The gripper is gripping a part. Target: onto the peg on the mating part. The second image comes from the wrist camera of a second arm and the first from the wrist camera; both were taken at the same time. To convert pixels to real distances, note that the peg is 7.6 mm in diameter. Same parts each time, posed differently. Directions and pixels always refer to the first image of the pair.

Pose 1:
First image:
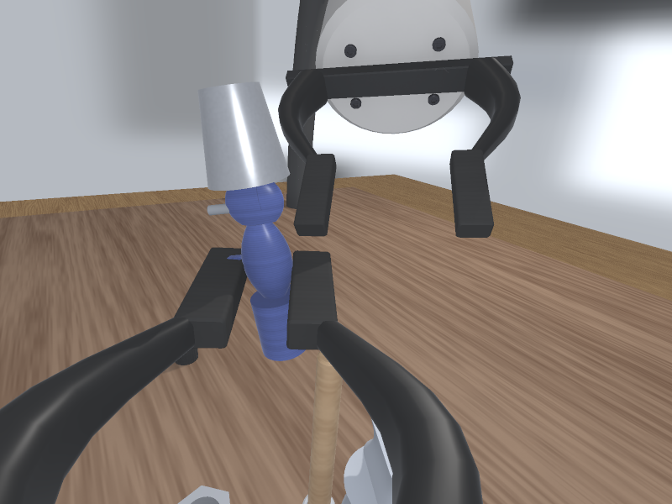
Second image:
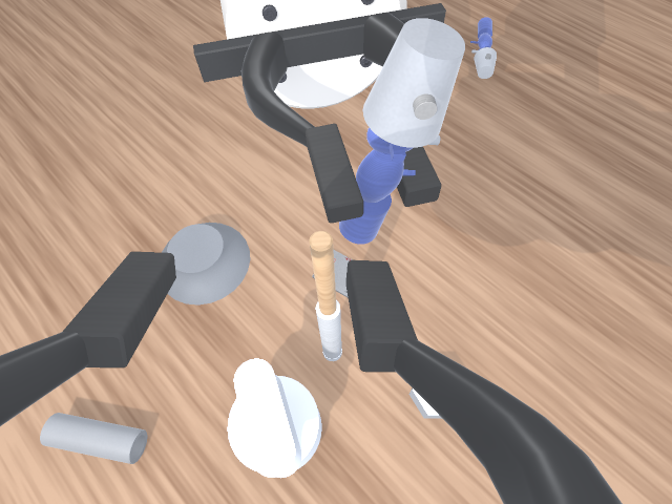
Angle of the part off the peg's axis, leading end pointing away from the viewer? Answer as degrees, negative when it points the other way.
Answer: 0

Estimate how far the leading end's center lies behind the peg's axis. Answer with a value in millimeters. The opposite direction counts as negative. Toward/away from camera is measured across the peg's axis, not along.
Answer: -0.4

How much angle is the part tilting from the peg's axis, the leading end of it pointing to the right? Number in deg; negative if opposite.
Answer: 12

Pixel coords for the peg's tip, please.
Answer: [330, 355]

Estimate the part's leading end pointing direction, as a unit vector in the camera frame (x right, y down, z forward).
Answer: [0.13, 0.92, 0.37]

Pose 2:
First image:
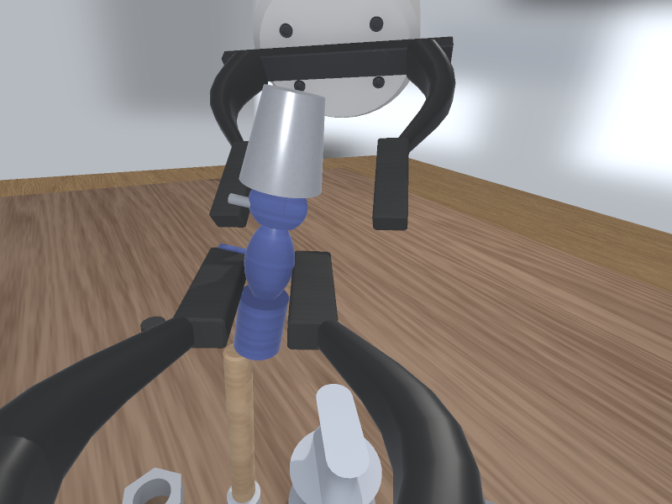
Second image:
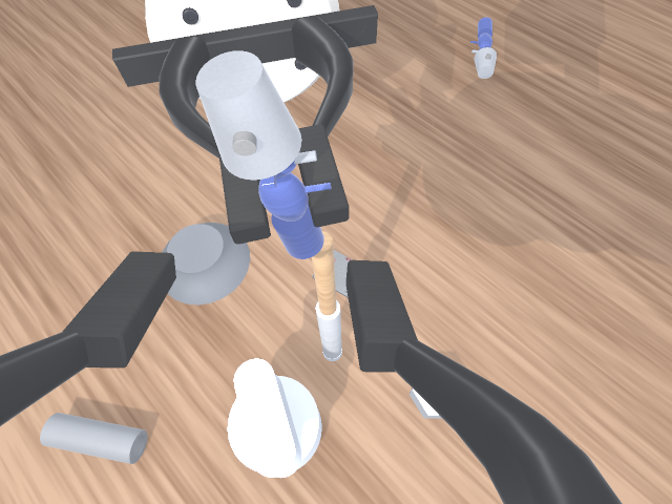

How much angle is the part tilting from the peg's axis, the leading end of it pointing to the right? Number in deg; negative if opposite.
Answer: -7

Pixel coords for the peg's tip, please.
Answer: [237, 349]

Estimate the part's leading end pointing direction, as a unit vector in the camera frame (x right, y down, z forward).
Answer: [-0.20, 0.89, 0.40]
